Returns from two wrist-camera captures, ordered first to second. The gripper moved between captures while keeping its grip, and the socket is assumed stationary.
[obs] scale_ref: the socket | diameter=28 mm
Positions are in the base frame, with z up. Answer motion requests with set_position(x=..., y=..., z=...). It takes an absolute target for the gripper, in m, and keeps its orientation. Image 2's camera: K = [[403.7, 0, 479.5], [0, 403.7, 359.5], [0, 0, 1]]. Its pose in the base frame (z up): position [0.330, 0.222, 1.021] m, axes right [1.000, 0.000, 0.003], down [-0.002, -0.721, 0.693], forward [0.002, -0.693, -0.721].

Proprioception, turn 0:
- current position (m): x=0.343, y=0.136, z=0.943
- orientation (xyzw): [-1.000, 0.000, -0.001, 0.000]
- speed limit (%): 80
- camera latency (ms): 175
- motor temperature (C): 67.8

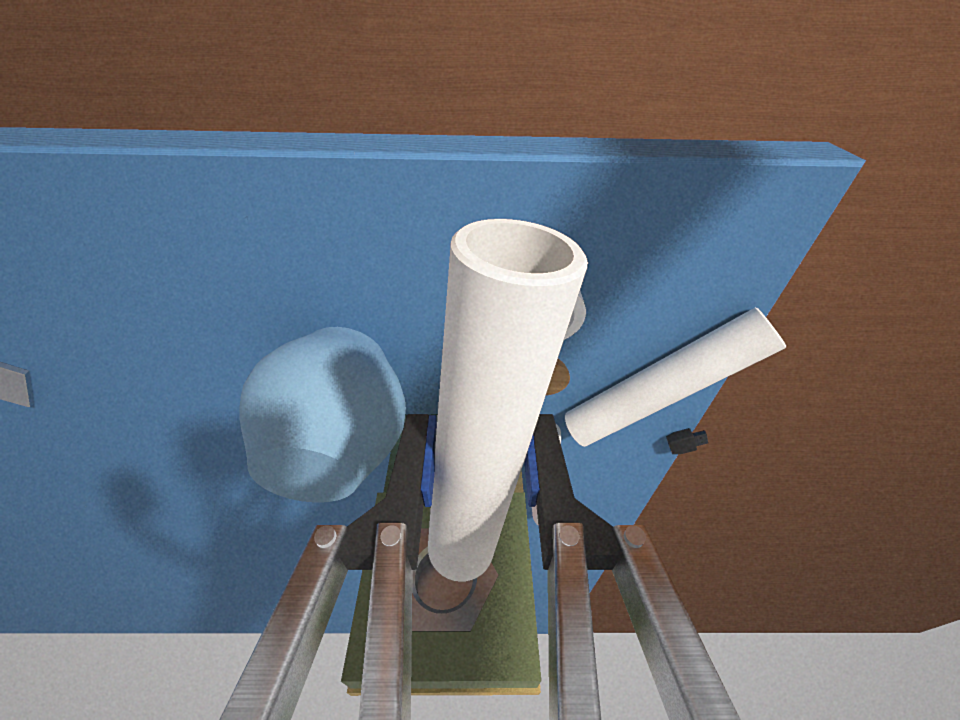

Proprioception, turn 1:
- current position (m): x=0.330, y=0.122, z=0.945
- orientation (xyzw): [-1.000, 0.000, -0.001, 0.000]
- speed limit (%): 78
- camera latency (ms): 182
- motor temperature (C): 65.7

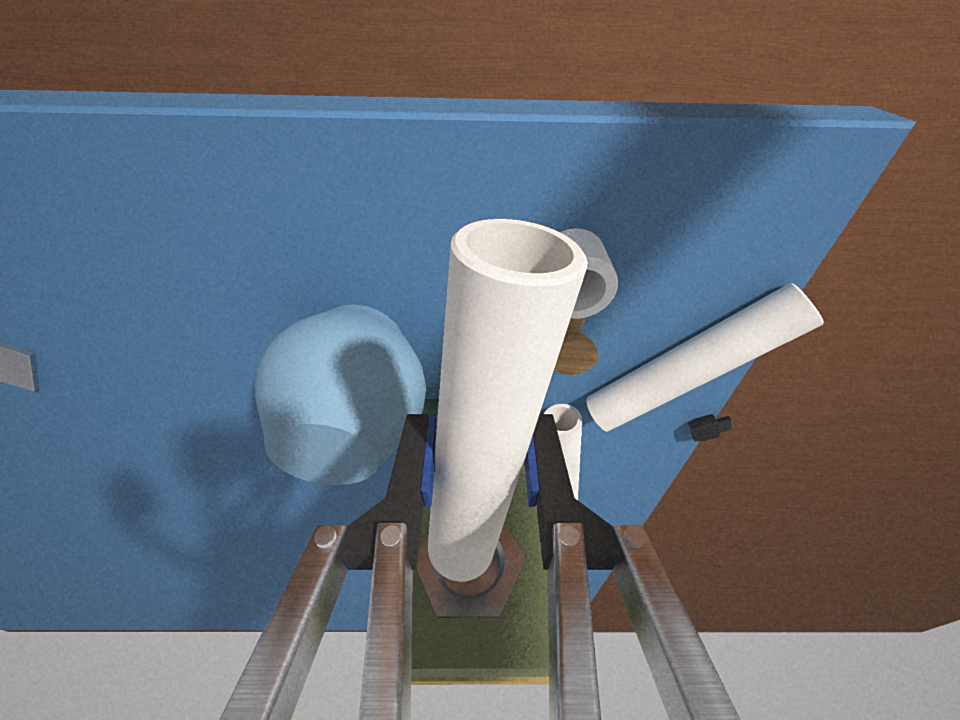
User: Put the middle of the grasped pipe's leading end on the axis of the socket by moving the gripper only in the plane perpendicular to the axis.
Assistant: set_position(x=0.333, y=0.122, z=0.939)
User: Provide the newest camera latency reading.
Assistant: 182 ms
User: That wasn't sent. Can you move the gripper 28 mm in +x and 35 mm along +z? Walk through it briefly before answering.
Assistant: Now at x=0.330, y=0.122, z=0.945
Move by x=0.028, y=0.000, z=0.035
x: 0.330 + 0.028 = 0.358
y: 0.122 + 0.000 = 0.122
z: 0.945 + 0.035 = 0.980
Answer: set_position(x=0.358, y=0.122, z=0.980)
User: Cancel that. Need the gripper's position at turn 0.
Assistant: x=0.343, y=0.136, z=0.943
